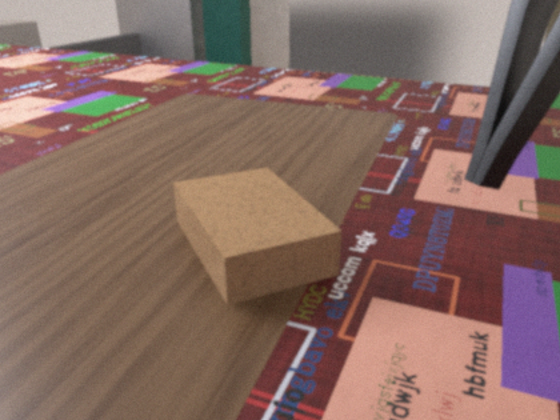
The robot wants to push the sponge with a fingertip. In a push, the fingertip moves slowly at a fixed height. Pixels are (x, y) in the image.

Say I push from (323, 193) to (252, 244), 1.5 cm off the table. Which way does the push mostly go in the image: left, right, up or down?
left

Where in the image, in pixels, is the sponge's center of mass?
(250, 225)

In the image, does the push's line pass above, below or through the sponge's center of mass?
Below it

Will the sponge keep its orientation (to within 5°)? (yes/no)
no
